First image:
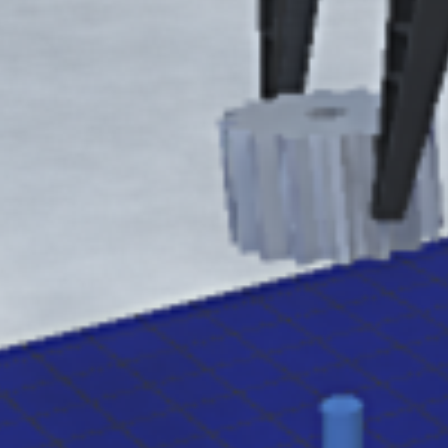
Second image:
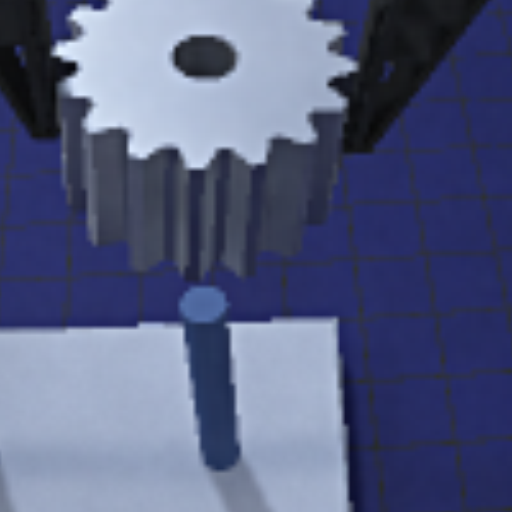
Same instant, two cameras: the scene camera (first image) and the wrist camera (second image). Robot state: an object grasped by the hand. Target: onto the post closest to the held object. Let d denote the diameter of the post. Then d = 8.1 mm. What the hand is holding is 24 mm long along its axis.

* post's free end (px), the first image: (341, 405)
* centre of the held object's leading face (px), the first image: (337, 233)
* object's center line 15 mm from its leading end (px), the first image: (331, 157)
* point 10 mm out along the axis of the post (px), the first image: (339, 360)
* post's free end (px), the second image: (203, 304)
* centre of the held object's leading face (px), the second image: (199, 173)
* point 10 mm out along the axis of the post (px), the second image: (199, 268)
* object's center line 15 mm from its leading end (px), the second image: (202, 102)
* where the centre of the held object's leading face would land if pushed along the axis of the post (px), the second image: (214, 312)
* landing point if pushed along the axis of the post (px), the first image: (345, 399)

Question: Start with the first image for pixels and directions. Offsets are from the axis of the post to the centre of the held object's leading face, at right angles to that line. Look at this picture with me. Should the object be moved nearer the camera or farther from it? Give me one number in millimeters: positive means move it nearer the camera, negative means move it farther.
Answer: +2.6 mm

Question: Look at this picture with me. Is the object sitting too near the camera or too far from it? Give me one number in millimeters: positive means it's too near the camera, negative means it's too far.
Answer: -2.6 mm

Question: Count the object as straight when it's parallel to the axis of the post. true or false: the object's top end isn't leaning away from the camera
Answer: false

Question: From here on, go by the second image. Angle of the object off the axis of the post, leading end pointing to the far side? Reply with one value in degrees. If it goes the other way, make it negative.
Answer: 1.1

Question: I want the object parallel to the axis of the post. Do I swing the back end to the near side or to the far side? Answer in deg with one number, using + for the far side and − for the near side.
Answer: 1.1
